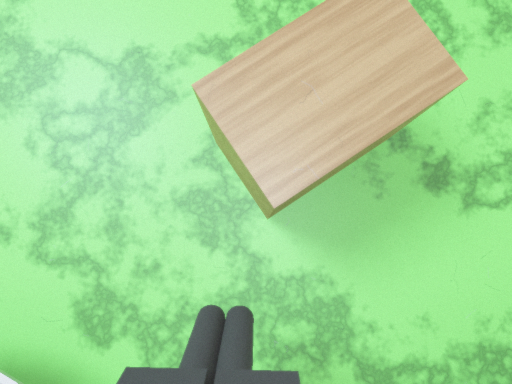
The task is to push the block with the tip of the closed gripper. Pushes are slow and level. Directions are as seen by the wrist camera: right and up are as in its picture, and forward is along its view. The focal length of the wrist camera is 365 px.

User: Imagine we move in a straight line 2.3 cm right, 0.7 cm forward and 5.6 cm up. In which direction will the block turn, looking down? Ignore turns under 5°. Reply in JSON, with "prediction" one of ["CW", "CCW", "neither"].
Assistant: {"prediction": "neither"}

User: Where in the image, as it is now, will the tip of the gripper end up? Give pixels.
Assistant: (291, 174)

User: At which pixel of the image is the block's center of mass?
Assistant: (312, 118)
